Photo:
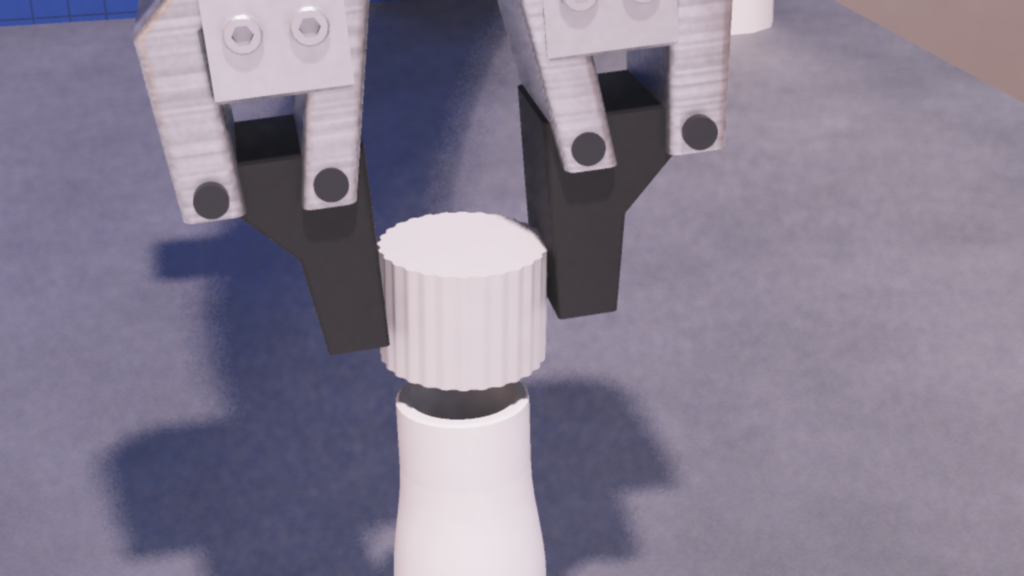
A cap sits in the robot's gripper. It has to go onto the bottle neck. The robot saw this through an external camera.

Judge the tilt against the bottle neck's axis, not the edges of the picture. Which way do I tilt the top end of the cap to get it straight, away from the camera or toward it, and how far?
Away from the camera, 2 degrees
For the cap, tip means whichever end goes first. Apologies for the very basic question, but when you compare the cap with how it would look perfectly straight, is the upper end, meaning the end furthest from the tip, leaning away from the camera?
No
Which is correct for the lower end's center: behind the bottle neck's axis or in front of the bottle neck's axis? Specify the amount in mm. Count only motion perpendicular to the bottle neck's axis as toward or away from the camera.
behind, 3.0 mm
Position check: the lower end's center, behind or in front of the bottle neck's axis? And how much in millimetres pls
behind, 3.0 mm
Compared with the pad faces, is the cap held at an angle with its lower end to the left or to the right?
left
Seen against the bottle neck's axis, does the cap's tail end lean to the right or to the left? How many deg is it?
right, 2 degrees
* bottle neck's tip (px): [462, 394]
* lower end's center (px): [463, 351]
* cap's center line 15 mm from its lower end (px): [462, 255]
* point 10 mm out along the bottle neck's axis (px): [459, 330]
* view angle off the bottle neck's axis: 64 degrees
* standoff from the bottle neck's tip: 5.3 mm
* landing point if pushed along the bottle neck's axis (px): [464, 385]
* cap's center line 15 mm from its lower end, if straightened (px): [459, 253]
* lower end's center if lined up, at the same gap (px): [460, 361]
